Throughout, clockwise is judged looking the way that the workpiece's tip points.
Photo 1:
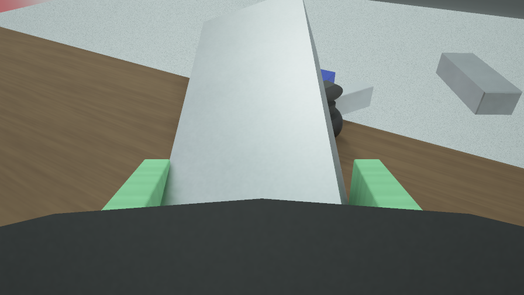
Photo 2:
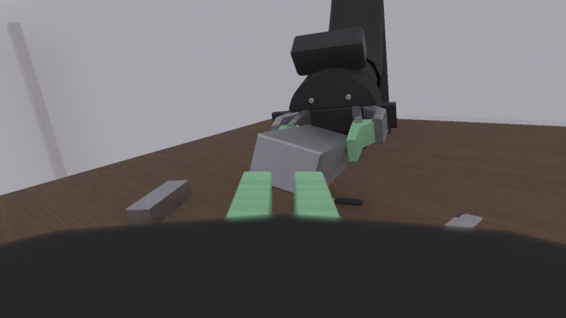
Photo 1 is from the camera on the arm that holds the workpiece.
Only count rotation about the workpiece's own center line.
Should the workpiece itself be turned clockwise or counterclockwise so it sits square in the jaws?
Clockwise
